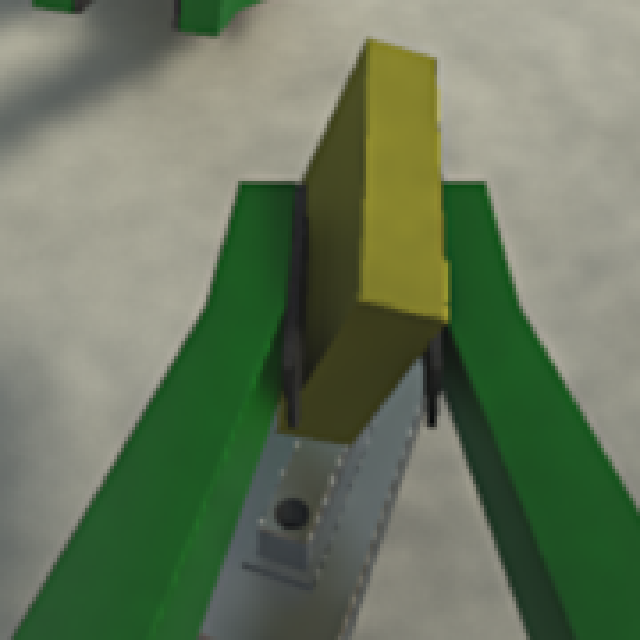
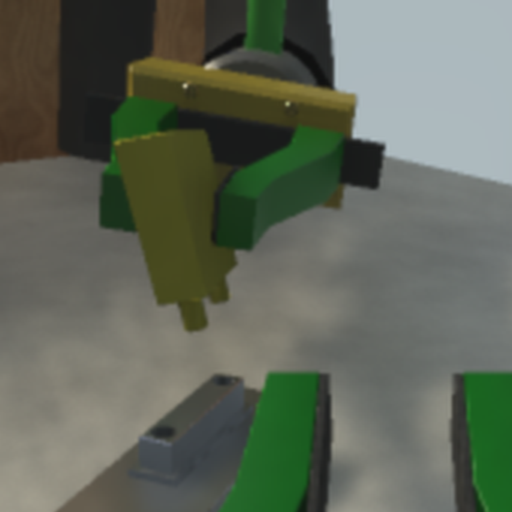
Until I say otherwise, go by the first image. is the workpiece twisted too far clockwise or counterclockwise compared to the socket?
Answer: counterclockwise
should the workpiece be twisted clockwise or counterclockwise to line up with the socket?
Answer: clockwise
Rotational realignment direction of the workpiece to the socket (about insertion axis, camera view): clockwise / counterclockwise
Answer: clockwise
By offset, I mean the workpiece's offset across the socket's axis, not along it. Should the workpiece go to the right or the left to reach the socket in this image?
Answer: The right
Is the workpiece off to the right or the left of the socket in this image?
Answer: The left
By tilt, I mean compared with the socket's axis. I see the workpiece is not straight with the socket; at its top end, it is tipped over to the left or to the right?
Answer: It is tipped to the right.
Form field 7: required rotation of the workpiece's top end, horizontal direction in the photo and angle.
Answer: Left, 15.2°
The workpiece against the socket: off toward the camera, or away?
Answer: away
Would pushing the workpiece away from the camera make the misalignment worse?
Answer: Yes
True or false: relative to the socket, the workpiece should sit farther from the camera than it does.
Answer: False
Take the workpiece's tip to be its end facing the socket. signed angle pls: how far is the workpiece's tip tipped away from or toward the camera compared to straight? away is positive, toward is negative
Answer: +8.5°
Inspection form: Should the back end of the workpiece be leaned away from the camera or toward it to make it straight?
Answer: The back end should be leaned 8.5° away from the camera.
